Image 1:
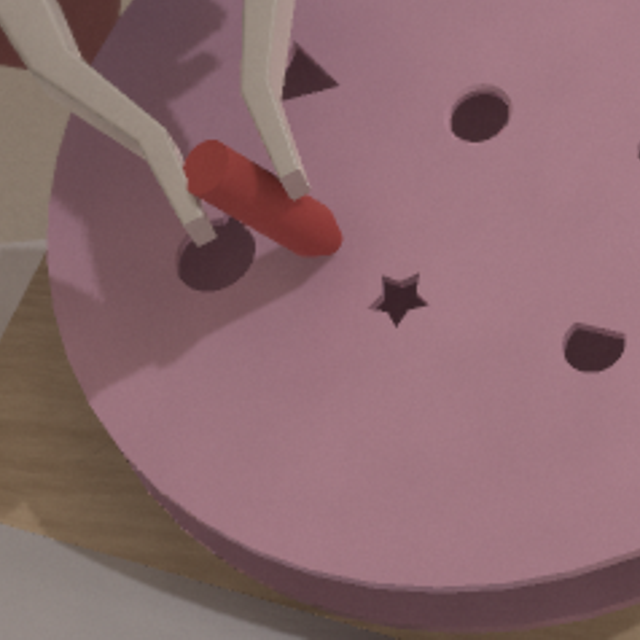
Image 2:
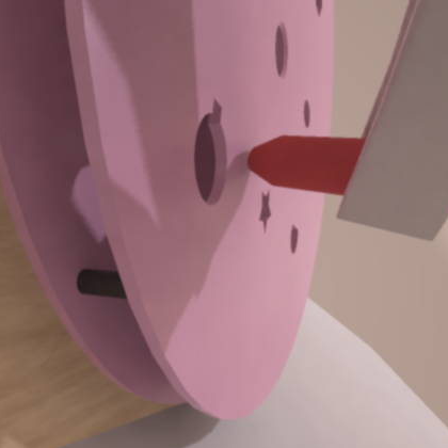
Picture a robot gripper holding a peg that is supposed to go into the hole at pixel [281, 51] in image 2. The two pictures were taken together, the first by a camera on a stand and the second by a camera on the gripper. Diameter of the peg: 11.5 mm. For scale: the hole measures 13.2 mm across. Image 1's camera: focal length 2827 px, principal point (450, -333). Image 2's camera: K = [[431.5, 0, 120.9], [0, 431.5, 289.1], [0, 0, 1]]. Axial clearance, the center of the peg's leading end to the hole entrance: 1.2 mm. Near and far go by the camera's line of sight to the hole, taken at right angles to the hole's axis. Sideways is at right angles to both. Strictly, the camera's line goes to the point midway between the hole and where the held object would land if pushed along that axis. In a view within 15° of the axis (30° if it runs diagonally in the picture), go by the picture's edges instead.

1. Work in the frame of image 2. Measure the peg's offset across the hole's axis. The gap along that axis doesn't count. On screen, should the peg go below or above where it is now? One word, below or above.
above
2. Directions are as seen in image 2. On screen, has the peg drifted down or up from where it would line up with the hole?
Down
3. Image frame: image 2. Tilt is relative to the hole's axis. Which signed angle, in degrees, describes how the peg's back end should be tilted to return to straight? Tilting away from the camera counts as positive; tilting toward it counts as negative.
+21°
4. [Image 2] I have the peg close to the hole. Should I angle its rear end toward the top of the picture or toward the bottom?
Top
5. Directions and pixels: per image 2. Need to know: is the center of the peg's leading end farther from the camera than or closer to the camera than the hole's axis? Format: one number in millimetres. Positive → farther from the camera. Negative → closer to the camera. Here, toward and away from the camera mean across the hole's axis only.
-33.3
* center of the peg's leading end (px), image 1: (330, 241)
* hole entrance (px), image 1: (477, 113)
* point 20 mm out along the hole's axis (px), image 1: (456, 59)
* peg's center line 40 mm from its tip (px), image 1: (214, 172)
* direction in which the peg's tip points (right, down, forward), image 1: [0.55, 0.48, 0.69]
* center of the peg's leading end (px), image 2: (255, 159)
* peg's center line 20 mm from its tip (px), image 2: (334, 166)
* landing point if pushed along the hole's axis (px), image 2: (250, 159)
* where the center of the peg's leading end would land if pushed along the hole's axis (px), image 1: (332, 244)
